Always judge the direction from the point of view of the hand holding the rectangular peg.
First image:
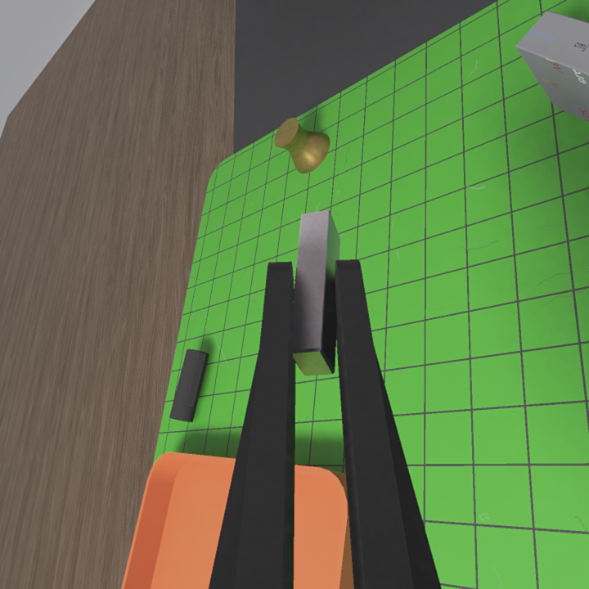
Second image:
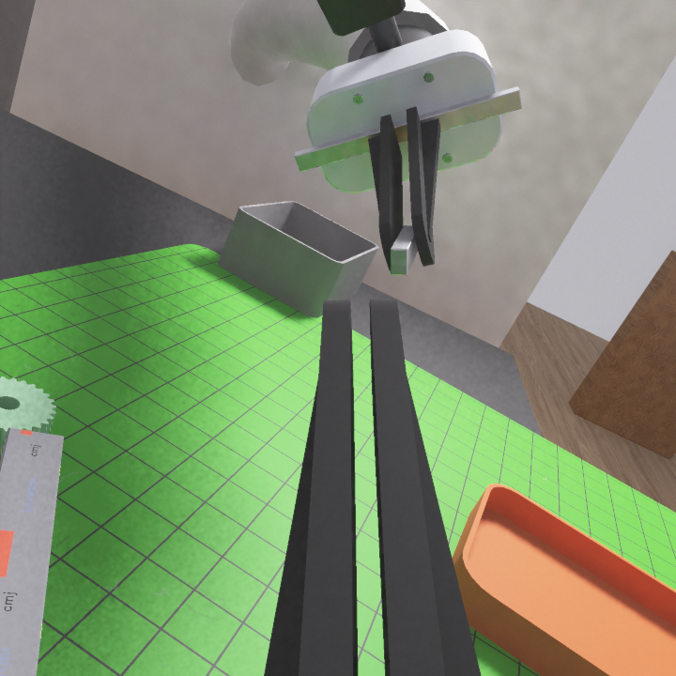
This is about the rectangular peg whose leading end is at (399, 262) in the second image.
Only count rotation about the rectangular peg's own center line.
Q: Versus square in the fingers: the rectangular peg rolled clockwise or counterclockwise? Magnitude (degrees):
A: counterclockwise, 15 degrees
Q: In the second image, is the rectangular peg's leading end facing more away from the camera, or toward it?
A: toward
